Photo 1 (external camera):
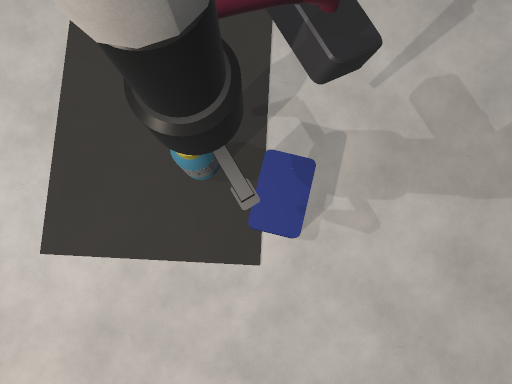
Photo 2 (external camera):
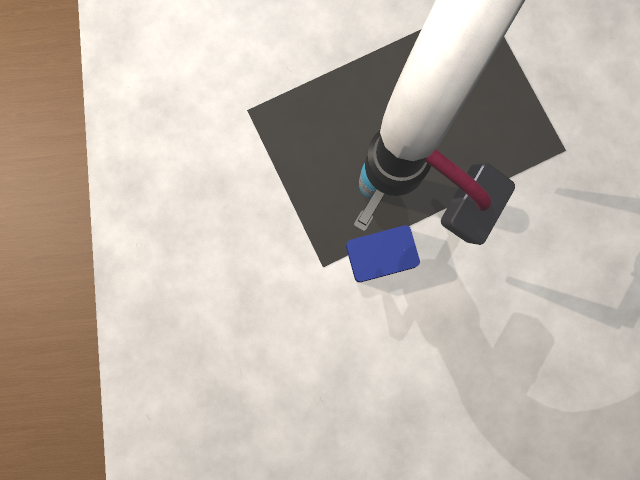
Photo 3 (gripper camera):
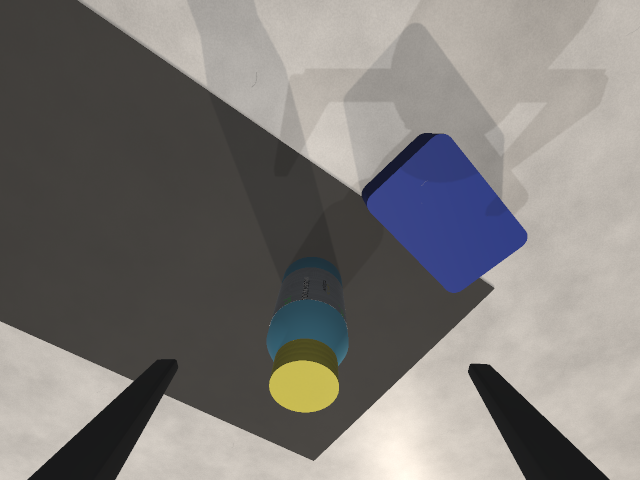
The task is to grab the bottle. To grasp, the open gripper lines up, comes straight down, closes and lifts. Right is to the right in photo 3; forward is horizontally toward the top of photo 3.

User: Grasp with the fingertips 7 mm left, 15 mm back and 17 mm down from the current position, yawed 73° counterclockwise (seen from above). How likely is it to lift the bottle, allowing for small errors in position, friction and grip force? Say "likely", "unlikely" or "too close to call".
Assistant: likely
